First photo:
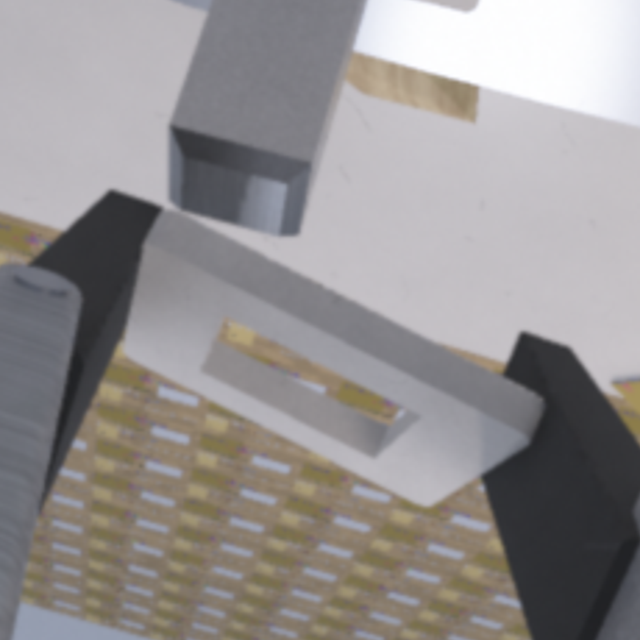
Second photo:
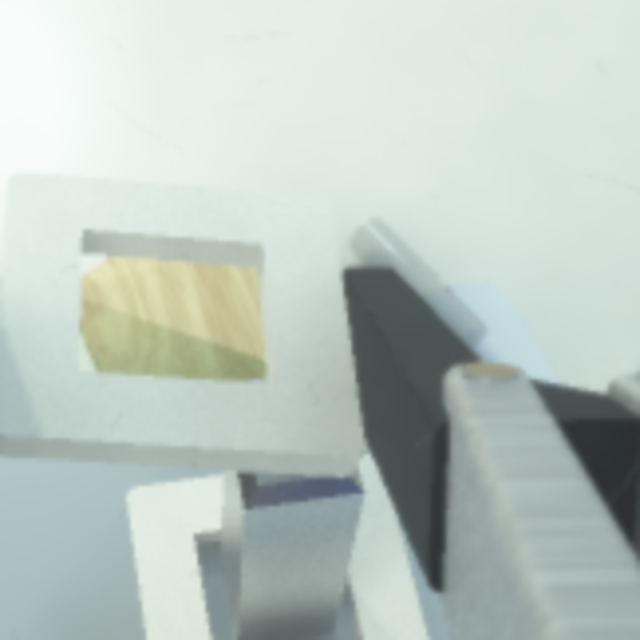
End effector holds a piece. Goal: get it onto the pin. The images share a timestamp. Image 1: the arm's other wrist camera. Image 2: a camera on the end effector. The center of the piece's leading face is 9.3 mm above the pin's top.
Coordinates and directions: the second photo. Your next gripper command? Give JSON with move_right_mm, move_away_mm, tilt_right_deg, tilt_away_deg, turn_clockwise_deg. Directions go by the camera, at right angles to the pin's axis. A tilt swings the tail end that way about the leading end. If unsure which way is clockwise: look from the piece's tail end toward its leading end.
{"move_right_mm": 15.4, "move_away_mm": -10.0, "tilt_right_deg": -9, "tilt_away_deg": -8, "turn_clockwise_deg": -7}
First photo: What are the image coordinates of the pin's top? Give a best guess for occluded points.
[232, 198]
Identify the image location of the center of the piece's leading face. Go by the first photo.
[320, 358]
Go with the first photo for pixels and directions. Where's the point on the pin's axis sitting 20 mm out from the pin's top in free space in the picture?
[179, 365]
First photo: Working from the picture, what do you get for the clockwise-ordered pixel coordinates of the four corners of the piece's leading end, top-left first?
[163, 202], [552, 401], [440, 478], [137, 325]
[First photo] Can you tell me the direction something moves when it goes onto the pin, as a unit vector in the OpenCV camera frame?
[0.24, -0.88, 0.40]
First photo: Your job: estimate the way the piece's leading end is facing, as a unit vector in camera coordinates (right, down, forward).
[0.42, -0.86, 0.29]
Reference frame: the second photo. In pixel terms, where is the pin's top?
[293, 440]
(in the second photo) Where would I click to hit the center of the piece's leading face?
[170, 327]
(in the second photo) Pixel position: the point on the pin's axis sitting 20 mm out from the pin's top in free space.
[303, 352]
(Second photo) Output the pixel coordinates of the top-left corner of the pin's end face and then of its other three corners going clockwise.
[242, 408], [328, 396], [347, 472], [257, 485]
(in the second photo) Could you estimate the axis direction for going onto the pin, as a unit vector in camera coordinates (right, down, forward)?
[0.03, 0.52, 0.85]
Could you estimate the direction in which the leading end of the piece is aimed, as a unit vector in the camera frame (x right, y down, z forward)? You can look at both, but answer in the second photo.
[-0.13, 0.63, 0.77]
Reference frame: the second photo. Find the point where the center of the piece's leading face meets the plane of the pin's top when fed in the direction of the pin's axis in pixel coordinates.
[172, 368]
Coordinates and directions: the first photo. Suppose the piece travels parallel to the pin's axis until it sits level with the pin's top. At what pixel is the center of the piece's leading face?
[339, 286]
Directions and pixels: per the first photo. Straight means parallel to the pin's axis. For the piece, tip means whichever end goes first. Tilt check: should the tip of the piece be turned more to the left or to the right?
left
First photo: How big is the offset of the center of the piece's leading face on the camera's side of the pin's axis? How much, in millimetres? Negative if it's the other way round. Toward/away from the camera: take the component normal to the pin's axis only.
-12
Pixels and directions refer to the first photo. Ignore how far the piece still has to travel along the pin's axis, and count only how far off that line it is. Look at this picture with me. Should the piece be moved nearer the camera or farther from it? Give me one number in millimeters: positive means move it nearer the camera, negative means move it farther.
+12 mm
